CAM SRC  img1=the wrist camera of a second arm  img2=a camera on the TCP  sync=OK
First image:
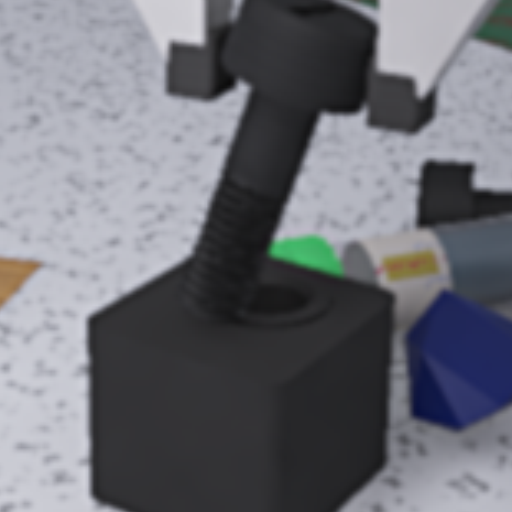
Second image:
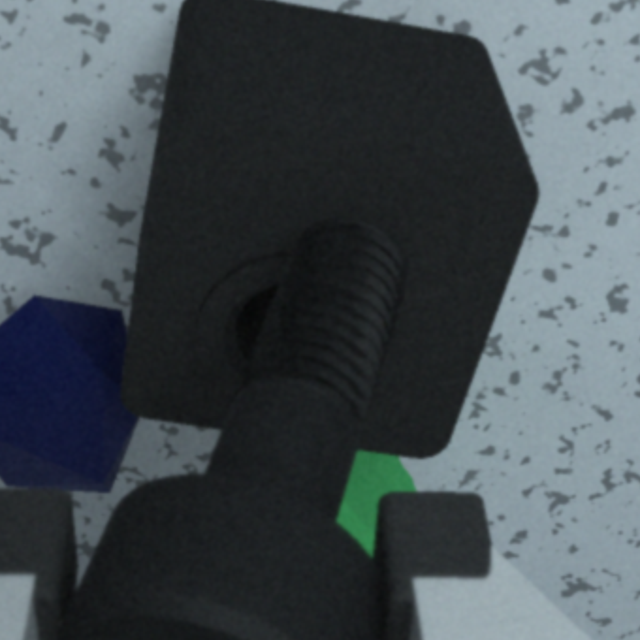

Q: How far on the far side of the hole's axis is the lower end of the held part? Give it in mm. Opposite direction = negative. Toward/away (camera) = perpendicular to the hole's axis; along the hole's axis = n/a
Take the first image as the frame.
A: -11
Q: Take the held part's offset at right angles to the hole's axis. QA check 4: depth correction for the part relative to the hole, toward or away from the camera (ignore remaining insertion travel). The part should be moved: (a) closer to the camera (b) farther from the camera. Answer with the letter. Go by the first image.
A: b
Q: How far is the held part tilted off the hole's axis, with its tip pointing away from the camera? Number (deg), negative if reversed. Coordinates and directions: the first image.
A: -1
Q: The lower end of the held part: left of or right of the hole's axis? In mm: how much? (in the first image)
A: Left, 12 mm
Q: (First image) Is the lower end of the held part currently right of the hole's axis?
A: No
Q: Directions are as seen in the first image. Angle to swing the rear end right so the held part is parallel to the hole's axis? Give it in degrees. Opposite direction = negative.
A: -18
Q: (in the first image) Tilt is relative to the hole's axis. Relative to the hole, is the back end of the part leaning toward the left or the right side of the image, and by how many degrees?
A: Toward the right side, 18 degrees
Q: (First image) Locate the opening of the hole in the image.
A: (269, 293)
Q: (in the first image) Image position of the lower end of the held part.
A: (211, 305)
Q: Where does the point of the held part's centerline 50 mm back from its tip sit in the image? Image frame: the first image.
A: (289, 91)
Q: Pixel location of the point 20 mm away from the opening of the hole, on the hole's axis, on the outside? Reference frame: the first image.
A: (271, 208)
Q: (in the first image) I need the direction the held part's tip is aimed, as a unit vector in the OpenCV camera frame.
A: [-0.34, 0.89, 0.29]
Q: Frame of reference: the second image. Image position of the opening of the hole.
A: (294, 339)
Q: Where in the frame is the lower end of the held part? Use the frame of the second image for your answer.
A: (351, 261)
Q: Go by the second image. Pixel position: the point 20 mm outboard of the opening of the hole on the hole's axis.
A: (299, 432)
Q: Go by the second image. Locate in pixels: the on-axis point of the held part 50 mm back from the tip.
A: (248, 558)
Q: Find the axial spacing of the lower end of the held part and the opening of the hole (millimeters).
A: 2 mm
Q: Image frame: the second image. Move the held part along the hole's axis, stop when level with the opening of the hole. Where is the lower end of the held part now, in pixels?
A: (350, 251)
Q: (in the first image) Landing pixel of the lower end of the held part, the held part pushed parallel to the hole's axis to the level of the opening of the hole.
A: (211, 315)
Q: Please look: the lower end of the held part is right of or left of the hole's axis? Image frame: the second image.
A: Right
